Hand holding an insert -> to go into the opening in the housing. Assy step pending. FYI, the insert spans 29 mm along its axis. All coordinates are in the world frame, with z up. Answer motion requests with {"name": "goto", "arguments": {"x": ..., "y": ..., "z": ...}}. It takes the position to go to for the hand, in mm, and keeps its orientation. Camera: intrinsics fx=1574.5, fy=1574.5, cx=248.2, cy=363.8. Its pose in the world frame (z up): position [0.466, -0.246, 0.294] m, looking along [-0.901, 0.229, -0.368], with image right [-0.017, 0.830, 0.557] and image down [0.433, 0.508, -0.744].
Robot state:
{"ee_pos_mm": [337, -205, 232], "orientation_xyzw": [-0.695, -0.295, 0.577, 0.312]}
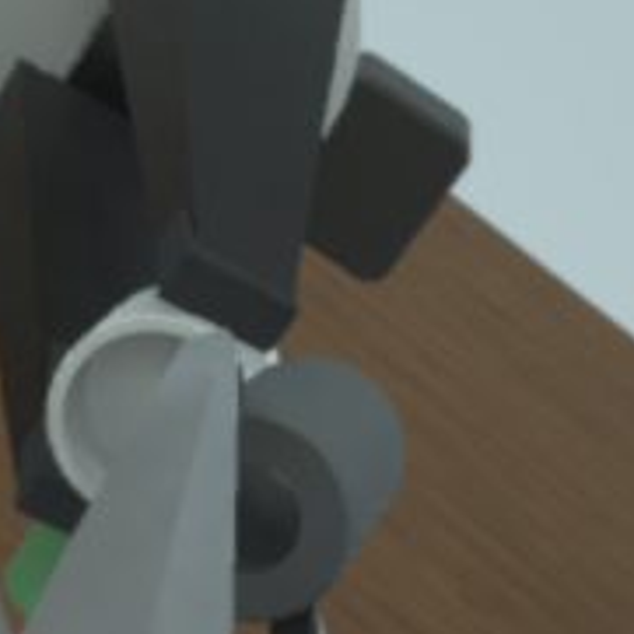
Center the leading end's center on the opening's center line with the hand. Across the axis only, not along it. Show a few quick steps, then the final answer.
Now at [337, -205, 232]
Move by [-2, -15, -9]
x: 337 - 2 = 335
y: -205 - 15 = -220
z: 232 - 9 = 223
Final answer: {"name": "goto", "arguments": {"x": 335, "y": -220, "z": 223}}
